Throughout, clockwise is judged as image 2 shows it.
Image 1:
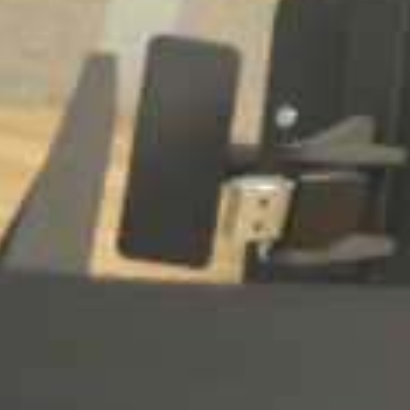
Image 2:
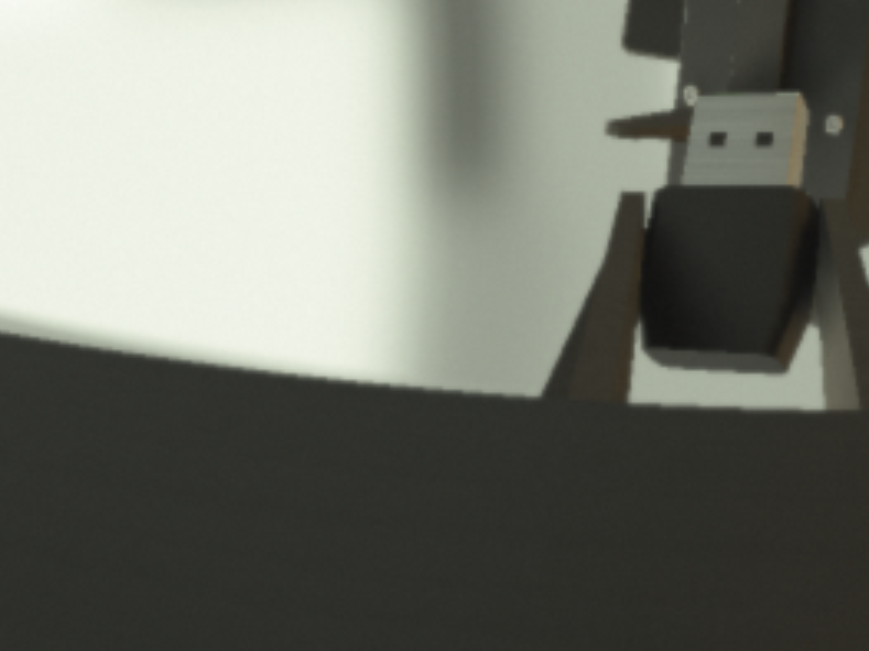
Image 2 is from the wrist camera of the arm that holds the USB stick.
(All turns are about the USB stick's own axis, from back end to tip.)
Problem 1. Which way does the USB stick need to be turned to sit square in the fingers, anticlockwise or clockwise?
clockwise
